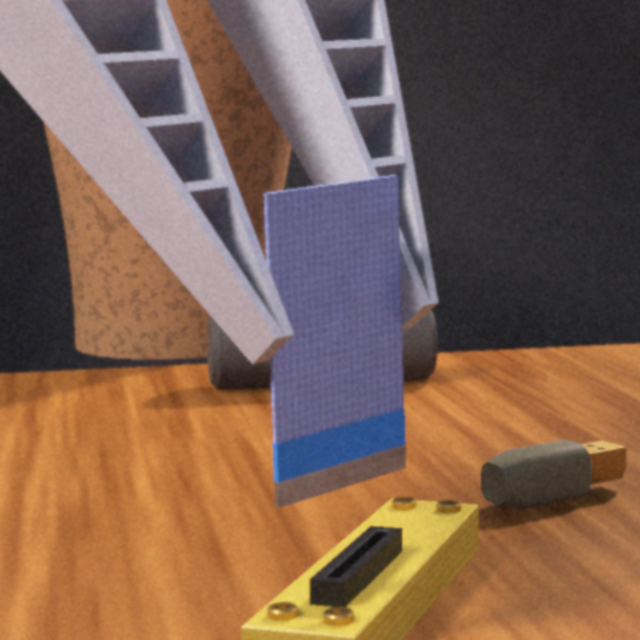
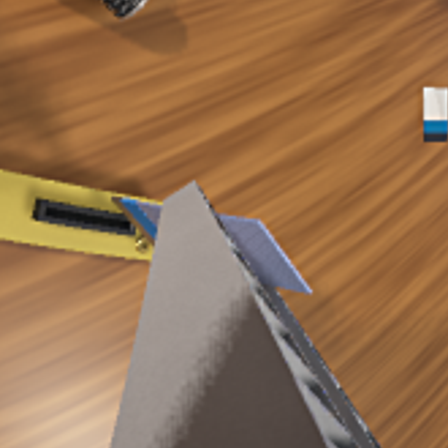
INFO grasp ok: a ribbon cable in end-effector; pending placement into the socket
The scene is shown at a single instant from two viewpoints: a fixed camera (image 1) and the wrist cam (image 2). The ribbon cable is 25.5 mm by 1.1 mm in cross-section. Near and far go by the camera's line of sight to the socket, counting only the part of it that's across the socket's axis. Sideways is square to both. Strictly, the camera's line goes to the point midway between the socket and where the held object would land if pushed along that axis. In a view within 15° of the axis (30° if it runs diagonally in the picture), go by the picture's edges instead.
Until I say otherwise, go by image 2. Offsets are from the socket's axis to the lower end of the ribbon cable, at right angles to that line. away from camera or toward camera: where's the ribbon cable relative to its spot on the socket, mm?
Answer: away from camera, 7.9 mm
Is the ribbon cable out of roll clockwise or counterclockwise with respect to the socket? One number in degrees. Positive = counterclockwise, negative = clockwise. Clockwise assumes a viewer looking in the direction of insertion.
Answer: -32
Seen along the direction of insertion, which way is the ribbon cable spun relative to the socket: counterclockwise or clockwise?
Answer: It's spun clockwise.
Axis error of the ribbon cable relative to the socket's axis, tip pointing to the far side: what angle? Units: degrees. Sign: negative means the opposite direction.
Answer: -5
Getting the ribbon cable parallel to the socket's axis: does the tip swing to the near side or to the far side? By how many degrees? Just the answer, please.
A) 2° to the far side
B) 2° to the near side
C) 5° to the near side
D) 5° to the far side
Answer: D
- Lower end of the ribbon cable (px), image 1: (342, 486)
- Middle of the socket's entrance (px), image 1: (358, 552)
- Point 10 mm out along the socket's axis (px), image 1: (358, 491)
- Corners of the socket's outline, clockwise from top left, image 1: (324, 576), (377, 529), (388, 530), (337, 577)
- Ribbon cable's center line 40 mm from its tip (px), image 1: (335, 236)
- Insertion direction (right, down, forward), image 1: [0.00, 1.00, 0.03]
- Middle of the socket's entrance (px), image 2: (90, 219)
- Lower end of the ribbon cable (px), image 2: (140, 229)
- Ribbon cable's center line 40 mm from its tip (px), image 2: (256, 253)
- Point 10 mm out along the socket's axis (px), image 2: (108, 224)
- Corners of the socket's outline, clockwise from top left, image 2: (46, 207), (131, 222), (130, 229), (45, 215)
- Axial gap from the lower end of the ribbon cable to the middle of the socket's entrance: 12.8 mm
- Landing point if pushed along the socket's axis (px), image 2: (115, 222)
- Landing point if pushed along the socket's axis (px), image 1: (343, 566)
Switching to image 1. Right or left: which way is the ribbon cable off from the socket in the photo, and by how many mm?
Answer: Left, 2.5 mm
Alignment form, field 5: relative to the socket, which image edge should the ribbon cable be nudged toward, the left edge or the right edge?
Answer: Right edge
